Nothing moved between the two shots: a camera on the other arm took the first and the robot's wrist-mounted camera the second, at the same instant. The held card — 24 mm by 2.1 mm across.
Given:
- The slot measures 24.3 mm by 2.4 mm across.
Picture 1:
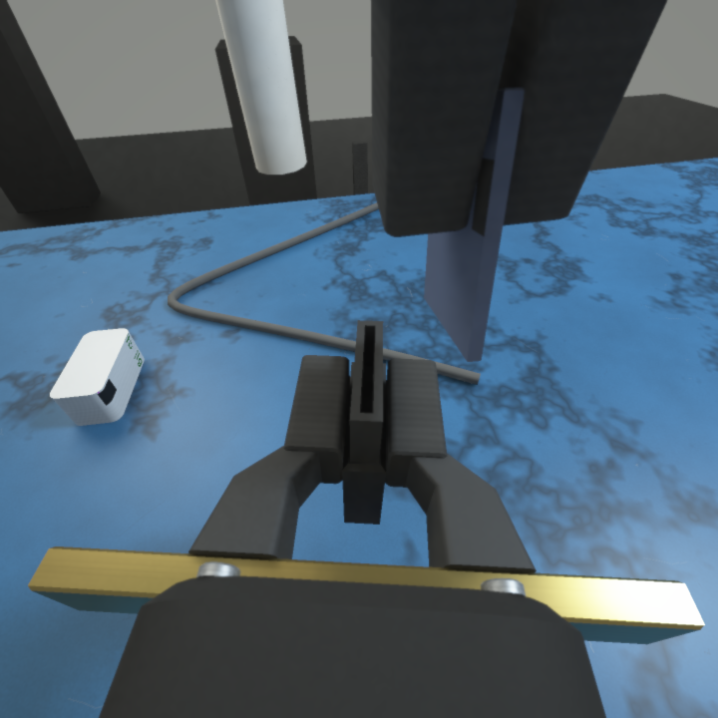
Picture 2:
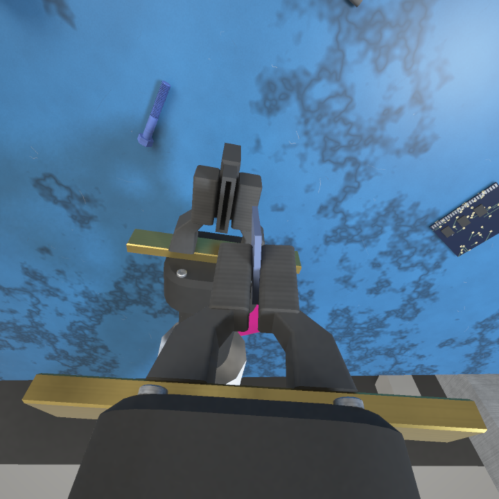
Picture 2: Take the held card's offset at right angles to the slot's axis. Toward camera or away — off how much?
5 mm away from the camera.
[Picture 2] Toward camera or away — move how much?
5 mm toward the camera.
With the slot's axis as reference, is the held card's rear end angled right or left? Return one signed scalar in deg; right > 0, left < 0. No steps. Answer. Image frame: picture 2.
-1.0
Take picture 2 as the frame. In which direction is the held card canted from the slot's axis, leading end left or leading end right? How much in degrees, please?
1.0 deg right
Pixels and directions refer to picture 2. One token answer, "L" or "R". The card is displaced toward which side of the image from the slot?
R
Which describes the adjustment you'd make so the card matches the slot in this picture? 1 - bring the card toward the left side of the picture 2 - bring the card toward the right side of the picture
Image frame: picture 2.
1
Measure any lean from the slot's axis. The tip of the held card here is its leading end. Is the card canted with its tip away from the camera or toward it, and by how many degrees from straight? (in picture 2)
Tip away from the camera, 13.5°
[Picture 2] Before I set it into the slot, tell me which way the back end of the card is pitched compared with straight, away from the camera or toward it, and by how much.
Toward the camera by 13.5°
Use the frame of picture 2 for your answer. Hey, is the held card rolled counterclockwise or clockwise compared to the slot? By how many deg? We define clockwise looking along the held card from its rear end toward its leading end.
9.2 deg counterclockwise
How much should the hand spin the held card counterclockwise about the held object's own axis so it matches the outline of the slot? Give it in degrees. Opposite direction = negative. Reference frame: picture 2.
-9.2
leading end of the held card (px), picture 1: (447, 325)
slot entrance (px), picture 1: (368, 364)
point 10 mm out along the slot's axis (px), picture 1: (370, 325)
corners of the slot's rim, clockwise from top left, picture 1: (364, 325), (375, 325), (373, 413), (359, 412)
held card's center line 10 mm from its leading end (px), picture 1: (453, 267)
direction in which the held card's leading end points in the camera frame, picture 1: [0.03, 0.85, 0.52]
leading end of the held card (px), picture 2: (254, 234)
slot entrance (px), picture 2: (225, 207)
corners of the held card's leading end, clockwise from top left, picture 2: (252, 205), (257, 205), (255, 260), (250, 260)
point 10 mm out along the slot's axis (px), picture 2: (223, 219)
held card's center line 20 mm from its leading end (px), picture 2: (255, 255)
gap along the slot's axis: 13 mm
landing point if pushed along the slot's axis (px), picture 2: (253, 217)
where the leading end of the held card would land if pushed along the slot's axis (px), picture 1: (436, 378)
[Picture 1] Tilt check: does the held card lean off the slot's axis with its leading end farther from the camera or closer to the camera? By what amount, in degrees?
12.8 deg closer
